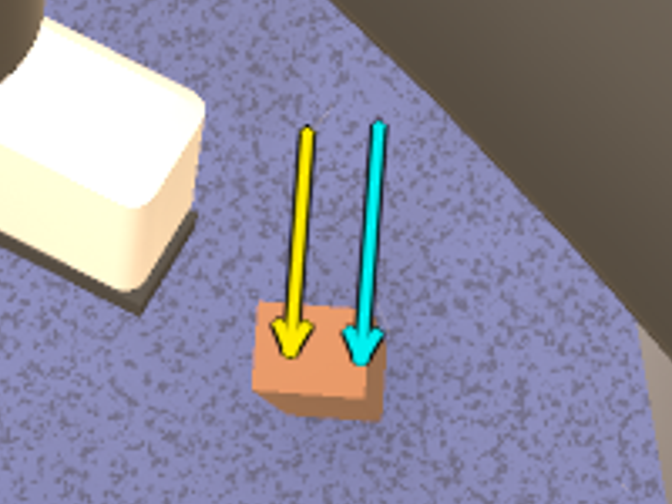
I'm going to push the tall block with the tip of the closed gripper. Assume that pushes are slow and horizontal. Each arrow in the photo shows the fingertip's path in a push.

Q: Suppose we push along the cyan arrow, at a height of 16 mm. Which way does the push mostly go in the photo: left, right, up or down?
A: down

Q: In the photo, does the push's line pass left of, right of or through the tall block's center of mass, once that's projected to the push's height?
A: Right of it

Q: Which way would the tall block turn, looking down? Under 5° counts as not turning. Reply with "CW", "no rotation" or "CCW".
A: CW
